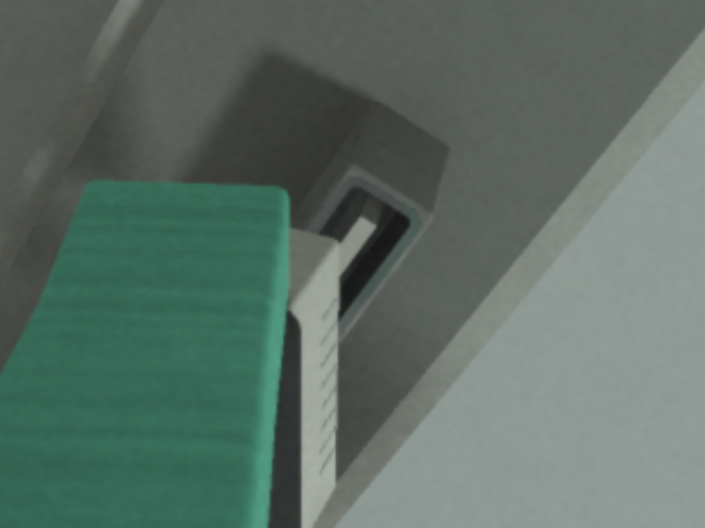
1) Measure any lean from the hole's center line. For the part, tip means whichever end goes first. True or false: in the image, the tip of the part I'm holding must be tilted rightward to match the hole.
False

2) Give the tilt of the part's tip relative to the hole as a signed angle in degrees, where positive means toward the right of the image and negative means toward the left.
+10°

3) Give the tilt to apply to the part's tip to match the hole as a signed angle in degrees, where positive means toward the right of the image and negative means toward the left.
-10°

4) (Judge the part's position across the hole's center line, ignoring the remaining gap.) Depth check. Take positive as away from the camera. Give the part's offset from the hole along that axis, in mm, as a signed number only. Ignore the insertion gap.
-8.2

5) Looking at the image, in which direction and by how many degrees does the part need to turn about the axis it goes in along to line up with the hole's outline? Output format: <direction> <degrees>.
clockwise 28

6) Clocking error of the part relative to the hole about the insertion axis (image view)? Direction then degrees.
CCW 28 deg

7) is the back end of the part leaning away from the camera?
yes

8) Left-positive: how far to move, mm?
1.5 mm

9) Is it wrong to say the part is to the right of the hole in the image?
No
